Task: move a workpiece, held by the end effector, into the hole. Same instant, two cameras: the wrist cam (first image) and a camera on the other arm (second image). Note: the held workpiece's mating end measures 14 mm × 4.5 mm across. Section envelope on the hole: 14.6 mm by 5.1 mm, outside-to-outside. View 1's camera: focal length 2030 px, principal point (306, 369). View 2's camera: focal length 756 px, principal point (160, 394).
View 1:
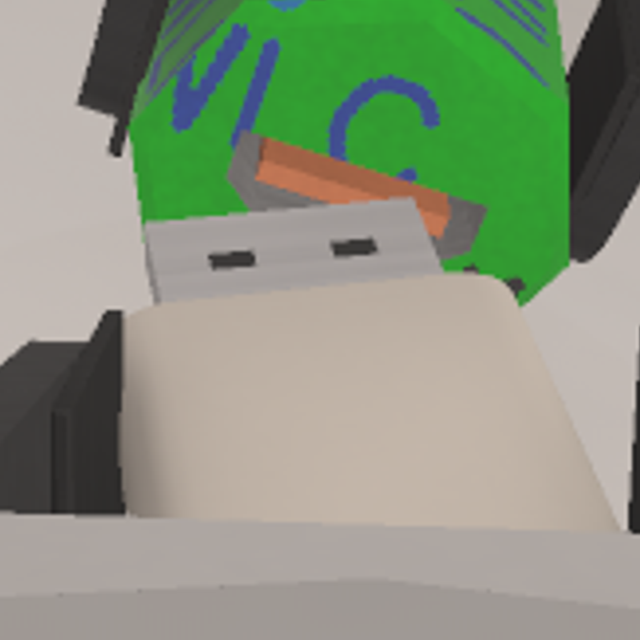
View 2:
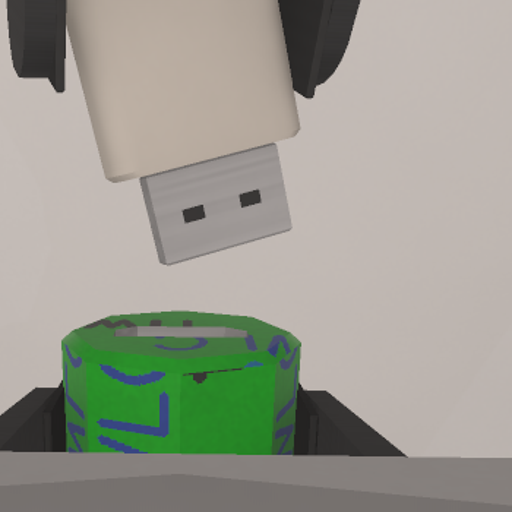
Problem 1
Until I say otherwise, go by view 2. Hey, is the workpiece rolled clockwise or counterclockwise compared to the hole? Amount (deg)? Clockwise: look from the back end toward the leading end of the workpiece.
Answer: 18° counterclockwise
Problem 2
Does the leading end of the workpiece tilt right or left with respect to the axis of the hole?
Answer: right
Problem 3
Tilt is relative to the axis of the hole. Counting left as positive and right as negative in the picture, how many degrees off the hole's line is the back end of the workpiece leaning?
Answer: 14°
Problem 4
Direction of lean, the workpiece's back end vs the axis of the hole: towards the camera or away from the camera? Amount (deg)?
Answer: 1° towards
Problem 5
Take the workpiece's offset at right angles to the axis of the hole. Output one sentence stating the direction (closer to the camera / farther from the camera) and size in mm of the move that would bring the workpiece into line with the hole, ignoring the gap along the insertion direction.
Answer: Move it 1.7 mm farther from the camera.
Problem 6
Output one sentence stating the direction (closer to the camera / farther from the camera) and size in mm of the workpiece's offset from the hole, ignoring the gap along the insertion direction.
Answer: The workpiece is 1.7 mm closer to the camera.
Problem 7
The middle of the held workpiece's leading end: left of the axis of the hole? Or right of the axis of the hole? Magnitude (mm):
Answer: 4.4 mm right
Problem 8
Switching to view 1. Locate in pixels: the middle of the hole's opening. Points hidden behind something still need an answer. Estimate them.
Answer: (352, 206)
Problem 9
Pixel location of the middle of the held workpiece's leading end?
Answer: (278, 243)
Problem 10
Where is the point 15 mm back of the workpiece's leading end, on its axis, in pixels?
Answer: (335, 424)
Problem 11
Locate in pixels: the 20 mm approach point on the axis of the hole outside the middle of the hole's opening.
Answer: (339, 410)
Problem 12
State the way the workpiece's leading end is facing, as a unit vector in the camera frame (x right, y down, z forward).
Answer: [-0.18, -0.61, 0.77]
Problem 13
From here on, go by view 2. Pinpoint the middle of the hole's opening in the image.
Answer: (181, 331)
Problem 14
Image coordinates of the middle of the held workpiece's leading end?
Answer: (223, 247)
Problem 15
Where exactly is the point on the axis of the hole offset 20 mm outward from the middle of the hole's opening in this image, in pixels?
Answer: (183, 141)
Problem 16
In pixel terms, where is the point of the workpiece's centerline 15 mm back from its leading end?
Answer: (191, 97)
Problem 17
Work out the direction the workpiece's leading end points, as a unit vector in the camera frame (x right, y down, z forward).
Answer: [0.24, 0.93, 0.29]
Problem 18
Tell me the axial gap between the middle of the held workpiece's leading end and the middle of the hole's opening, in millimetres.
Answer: 9.5
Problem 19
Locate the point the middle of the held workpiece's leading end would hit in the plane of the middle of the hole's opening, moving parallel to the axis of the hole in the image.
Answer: (221, 335)
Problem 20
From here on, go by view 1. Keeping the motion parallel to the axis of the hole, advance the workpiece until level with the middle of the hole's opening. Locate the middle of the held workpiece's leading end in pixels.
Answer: (288, 156)
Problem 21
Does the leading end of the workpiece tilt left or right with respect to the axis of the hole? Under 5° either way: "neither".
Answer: left
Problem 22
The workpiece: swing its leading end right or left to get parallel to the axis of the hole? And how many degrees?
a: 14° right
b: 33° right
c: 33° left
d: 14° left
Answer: a
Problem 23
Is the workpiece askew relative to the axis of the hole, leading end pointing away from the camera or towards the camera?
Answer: towards
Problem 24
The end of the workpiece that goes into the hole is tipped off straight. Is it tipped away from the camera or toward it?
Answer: toward
